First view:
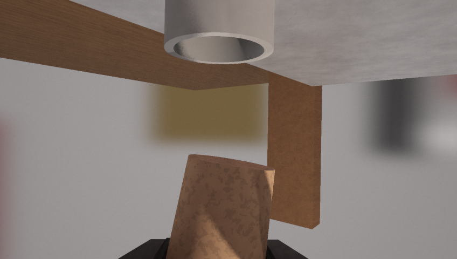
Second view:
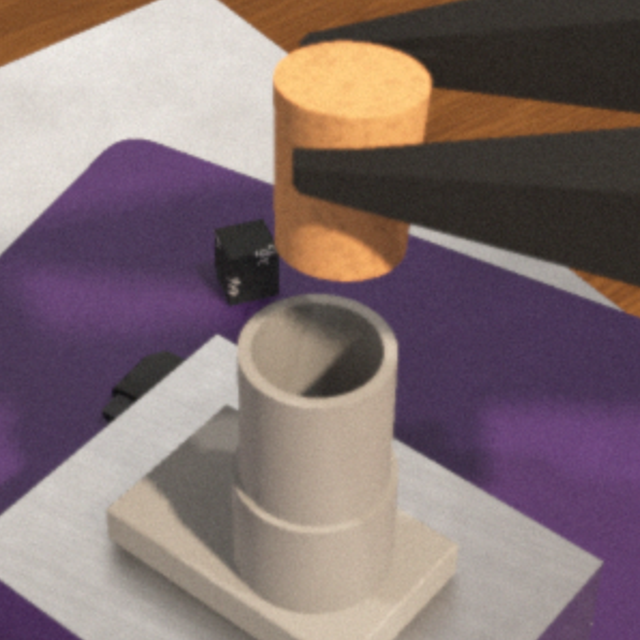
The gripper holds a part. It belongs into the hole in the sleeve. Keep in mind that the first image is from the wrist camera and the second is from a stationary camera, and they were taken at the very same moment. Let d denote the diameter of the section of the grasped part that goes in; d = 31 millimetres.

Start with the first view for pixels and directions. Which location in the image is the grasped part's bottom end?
(231, 161)
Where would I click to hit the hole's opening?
(219, 51)
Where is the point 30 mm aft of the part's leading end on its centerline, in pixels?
(216, 251)
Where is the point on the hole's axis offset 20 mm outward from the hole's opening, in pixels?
(218, 108)
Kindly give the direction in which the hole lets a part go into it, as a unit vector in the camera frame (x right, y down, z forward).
[0.02, -1.00, 0.00]
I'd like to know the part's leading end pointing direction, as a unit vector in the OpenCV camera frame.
[0.16, -0.99, 0.04]
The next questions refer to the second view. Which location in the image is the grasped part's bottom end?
(340, 243)
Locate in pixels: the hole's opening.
(317, 349)
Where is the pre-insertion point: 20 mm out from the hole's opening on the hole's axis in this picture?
(318, 287)
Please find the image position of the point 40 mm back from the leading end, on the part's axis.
(351, 83)
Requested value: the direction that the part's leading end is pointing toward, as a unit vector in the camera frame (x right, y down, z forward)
[-0.03, 0.83, 0.55]
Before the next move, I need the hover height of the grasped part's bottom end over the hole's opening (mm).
38.2 mm
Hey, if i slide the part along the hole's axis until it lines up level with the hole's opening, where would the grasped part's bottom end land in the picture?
(336, 364)
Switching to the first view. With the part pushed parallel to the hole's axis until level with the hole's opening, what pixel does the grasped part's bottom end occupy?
(233, 47)
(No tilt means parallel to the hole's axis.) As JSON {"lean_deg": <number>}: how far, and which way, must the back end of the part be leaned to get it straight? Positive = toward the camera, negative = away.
{"lean_deg": -2.1}
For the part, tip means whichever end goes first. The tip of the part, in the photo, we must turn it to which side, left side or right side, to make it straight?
left
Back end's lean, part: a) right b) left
b
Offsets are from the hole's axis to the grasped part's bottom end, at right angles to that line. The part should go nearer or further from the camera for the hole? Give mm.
Further, 4.5 mm.
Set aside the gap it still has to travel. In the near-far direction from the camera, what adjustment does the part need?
Move it farther from the camera.
